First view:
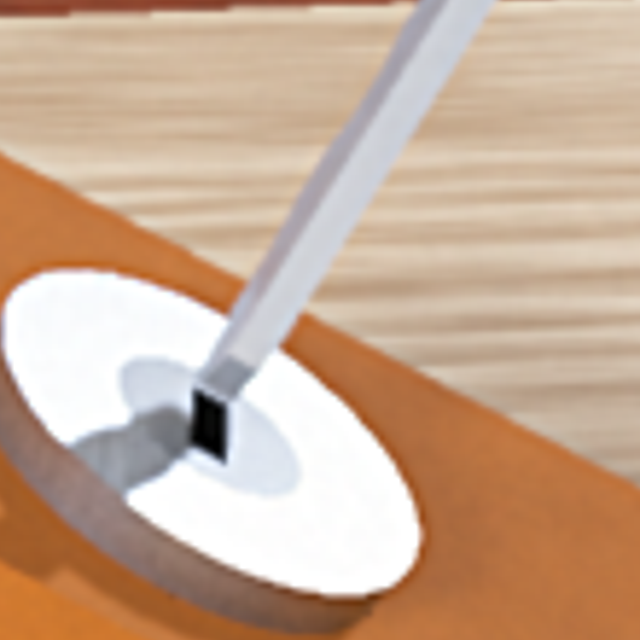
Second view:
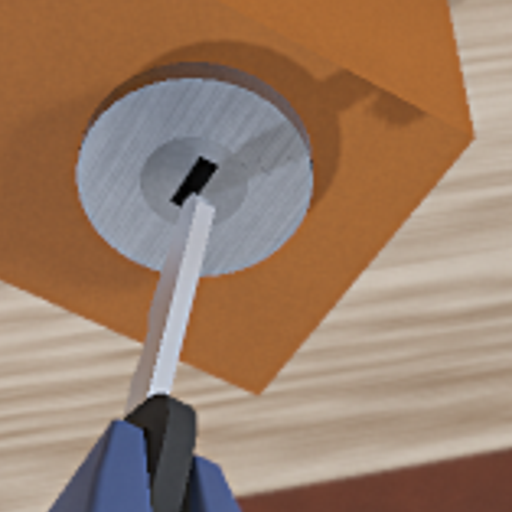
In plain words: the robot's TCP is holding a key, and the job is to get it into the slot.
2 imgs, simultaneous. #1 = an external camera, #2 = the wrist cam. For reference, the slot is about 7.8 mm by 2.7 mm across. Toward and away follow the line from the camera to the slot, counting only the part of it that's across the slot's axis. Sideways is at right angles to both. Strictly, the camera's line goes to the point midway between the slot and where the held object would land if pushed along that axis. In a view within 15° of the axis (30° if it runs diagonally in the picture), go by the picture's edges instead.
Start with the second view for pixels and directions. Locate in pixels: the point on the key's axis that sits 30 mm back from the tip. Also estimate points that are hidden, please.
x=144, y=403
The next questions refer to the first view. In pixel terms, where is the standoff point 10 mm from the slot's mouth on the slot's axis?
x=296, y=310
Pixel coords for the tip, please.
x=212, y=389
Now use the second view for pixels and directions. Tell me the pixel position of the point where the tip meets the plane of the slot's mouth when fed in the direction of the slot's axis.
x=197, y=192
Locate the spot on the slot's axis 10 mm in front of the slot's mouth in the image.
x=189, y=230
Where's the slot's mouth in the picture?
x=194, y=183
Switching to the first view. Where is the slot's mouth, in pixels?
x=209, y=426
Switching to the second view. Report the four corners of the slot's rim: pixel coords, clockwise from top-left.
x=199, y=155, x=219, y=165, x=188, y=210, x=169, y=201
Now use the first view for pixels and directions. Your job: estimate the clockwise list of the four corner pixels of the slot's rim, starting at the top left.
x=192, y=385, x=229, y=405, x=227, y=467, x=188, y=447
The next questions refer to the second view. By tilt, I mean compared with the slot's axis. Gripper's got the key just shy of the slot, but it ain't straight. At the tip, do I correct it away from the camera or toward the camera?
Away
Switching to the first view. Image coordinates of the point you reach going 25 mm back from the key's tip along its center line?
x=424, y=49
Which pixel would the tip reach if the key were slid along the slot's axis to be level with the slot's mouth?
x=196, y=411
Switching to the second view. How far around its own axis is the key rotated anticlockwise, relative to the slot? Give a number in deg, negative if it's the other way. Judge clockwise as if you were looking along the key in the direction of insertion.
-1.6
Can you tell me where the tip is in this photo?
x=196, y=201
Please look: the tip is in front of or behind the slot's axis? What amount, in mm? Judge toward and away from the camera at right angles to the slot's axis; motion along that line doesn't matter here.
behind, 1.2 mm
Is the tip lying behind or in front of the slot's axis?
behind
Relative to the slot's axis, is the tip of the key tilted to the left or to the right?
right
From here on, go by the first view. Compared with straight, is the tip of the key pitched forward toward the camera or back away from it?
The tip is pitched forward toward the camera.
